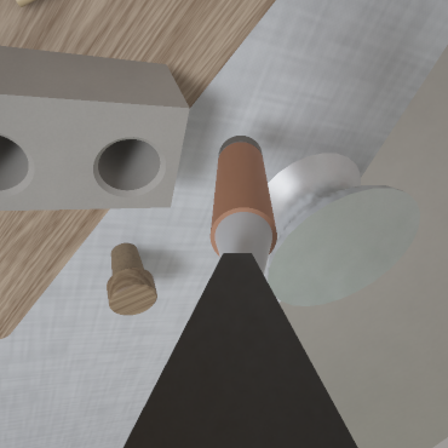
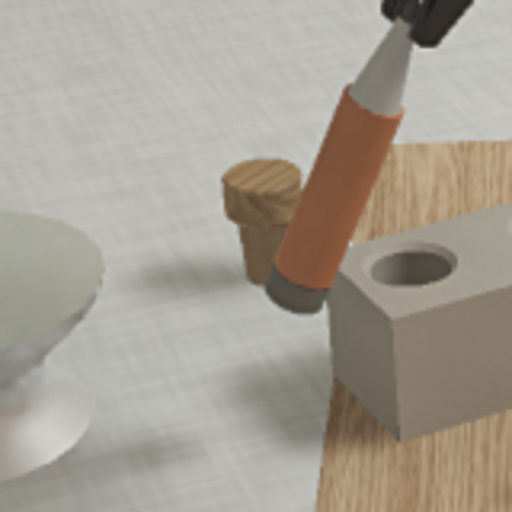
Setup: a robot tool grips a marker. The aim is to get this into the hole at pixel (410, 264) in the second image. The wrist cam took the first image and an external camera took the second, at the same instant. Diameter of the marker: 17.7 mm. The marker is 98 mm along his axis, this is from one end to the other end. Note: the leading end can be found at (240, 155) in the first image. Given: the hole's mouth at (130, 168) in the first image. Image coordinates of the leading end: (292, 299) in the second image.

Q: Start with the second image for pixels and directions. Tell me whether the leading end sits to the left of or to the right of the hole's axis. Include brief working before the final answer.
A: Leading end at (292, 299), hole at (410, 264)
Gap along the axis ≈ 5.5 mm
Pushed straight in, it lands at (293, 316)
Its miss has a component of 119.9 px left
Scale that way ≈ 3.45 px/mm
Offset = 119.9 / 3.45 = 34.8 mm
Final answer: left
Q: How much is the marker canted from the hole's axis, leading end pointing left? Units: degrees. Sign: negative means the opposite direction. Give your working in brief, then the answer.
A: Leading end at (292, 299)
50 mm back along its center line: (354, 149)
If it were straight, that would be at (277, 137)
The difference has a component of 76.2 px right
At about 3.68 px/mm, that's 76.2 / 3.68 = 20.7 mm
Its back end leans asin(20.7 / 50) = 24° that way, so its leading end points left
Final answer: 24
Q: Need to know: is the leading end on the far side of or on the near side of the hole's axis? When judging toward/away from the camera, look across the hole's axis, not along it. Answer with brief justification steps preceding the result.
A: The second image: leading end at (292, 299), hole at (410, 264)
The first image: leading end at (240, 155), hole at (130, 168)
Let g be the gap along the axis, d the offset away from the second image's camera, and s the offset to the right in the second image
s ≈ -34.8 mm
In the second image it looks -8.0 mm out along the axis: 0.89 g + 0.46 d + 0.01 s = -8.0
In the first image it looks 43.8 mm across the axis (right is positive): -0.64 d - 0.77 s = 43.8
Solving: g = 5.1 mm, d = -26.6 mm
Final answer: near side
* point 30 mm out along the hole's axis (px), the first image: (143, 218)
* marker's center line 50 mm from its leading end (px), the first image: (242, 211)
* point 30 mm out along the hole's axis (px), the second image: (404, 171)
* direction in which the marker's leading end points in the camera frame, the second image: [-0.37, 0.79, 0.49]
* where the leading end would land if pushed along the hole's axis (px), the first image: (235, 148)
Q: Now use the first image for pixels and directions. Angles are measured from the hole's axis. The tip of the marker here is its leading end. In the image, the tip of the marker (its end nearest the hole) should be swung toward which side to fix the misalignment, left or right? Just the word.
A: left
